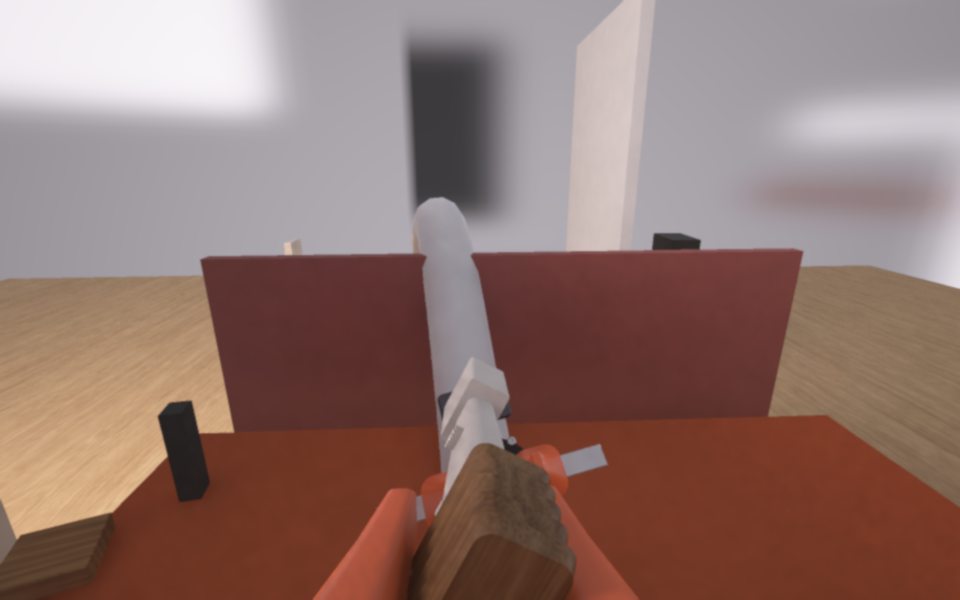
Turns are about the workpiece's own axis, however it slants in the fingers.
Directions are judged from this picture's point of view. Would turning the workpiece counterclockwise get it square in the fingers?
Yes
